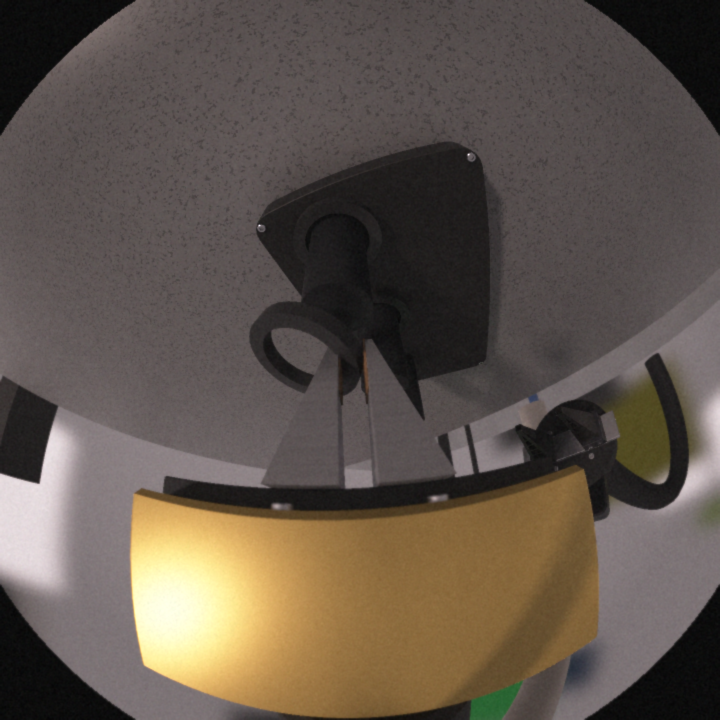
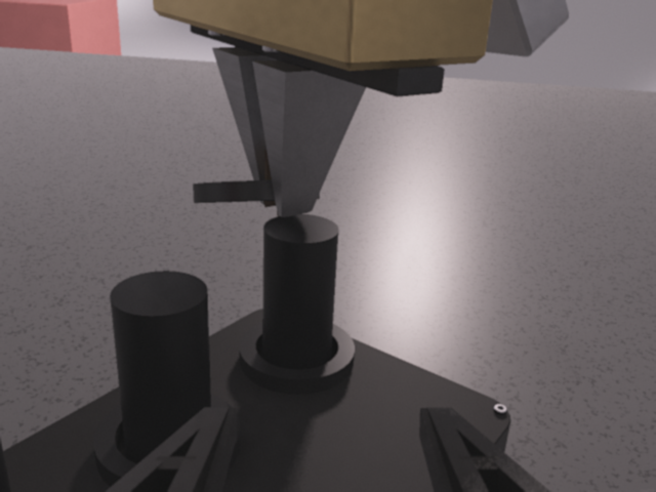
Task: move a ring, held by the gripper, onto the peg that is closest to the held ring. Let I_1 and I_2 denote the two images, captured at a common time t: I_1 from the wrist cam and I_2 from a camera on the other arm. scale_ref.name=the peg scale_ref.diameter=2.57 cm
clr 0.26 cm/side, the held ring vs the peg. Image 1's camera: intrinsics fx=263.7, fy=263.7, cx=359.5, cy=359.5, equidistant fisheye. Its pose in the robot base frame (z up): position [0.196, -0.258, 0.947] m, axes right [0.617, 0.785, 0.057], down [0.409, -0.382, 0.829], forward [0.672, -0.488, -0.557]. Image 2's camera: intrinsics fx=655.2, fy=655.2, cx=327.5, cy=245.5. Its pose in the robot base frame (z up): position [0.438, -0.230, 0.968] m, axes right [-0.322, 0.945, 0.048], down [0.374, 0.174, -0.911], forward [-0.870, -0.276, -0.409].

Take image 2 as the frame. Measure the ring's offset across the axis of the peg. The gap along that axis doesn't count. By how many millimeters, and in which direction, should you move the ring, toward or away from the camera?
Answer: 4.4 mm toward the camera
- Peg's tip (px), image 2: (301, 227)

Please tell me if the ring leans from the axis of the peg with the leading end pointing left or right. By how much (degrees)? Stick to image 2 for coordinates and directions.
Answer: 3.3° right

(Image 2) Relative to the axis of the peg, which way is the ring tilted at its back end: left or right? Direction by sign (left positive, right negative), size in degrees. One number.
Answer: +3.3

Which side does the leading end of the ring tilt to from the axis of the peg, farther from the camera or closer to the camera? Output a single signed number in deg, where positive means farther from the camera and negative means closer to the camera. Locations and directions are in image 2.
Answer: -20.4
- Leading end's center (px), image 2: (257, 201)
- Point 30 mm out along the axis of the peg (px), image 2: (304, 141)
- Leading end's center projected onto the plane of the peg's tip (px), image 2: (257, 221)
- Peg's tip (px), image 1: (336, 310)
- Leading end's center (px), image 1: (308, 348)
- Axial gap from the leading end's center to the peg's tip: 7.6 mm
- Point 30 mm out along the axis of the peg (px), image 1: (337, 387)
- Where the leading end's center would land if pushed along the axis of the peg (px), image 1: (309, 332)

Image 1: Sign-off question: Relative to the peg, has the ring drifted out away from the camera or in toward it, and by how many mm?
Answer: Out away from the camera, 12.4 mm

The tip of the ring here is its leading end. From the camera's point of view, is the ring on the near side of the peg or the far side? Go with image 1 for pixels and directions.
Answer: The far side.
